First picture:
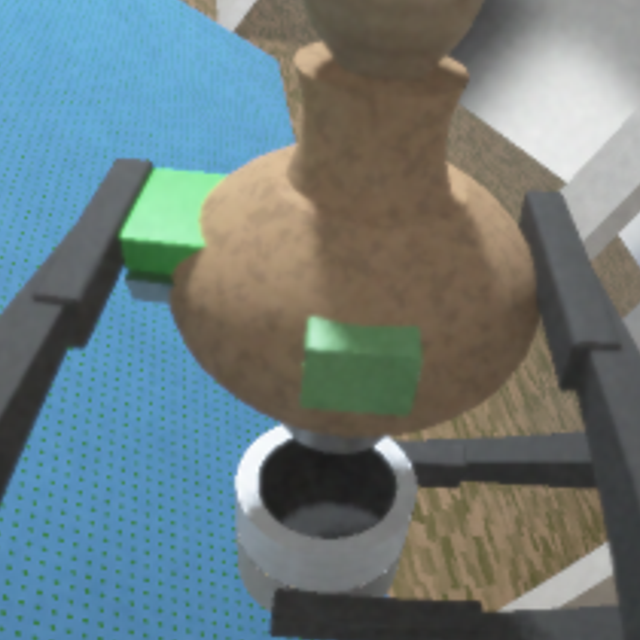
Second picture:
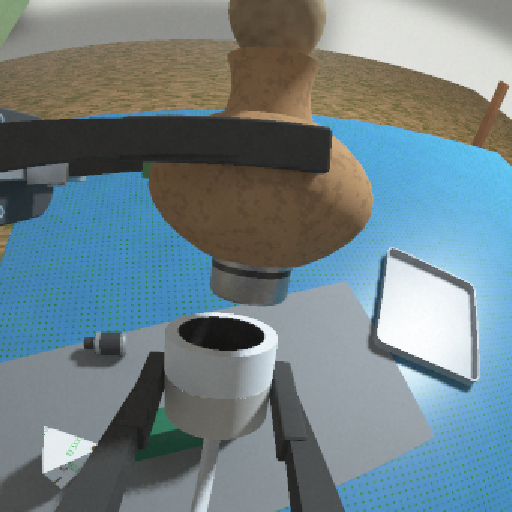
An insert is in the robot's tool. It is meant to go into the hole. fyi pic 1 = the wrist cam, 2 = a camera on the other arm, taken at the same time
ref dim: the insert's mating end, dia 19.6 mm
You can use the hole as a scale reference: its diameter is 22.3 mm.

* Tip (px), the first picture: (336, 411)
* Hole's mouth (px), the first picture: (327, 482)
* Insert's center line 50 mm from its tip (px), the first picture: (375, 120)
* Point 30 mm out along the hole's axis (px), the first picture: (343, 348)
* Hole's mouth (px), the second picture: (221, 331)
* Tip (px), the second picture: (248, 292)
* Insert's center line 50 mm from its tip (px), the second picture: (271, 90)
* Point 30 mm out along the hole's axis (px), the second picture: (230, 215)
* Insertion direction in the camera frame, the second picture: [-0.05, 0.93, 0.37]
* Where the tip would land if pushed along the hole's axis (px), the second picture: (244, 334)
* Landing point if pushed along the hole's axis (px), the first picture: (330, 455)
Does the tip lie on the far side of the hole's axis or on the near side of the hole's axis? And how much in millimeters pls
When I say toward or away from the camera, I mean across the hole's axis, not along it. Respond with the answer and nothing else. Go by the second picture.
0 mm
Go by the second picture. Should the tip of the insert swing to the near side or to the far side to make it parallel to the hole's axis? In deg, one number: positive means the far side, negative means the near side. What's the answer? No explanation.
-1
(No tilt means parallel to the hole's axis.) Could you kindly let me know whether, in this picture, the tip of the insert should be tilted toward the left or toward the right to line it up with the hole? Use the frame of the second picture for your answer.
The tip should be tilted toward the right.
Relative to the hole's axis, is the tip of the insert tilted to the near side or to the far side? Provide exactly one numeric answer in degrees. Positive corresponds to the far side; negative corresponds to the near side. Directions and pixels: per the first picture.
-2
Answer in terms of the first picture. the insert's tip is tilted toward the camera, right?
yes
